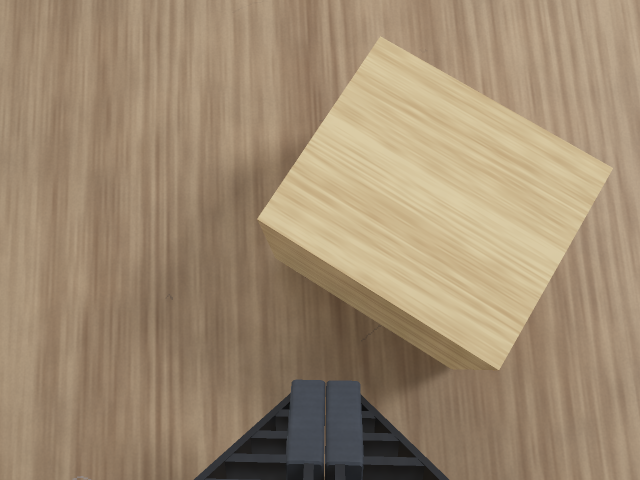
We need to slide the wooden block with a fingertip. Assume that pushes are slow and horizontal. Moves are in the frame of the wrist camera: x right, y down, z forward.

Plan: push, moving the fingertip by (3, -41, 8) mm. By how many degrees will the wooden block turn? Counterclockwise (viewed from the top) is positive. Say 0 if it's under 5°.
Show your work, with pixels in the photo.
The push goes from (325, 391) to (337, 229).
In the photo, it goes mostly up.
The center of mass is at (419, 219). Projected to the push's height, it's at (431, 201).
The push's line passes left of the center of mass.
Pushing up, left of the center of mass, turns it clockwise.
Answer: -16

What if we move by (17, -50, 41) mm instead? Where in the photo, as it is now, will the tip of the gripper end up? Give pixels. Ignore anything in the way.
(377, 201)

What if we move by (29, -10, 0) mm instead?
(441, 351)

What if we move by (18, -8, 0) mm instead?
(396, 360)
